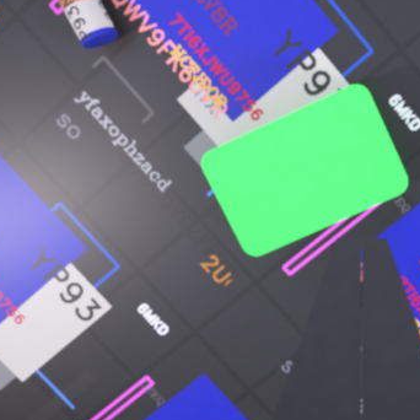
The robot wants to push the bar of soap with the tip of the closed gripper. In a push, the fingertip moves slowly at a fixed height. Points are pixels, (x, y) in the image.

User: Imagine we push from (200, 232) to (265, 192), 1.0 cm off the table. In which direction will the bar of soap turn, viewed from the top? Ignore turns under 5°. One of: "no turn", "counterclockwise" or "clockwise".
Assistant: no turn
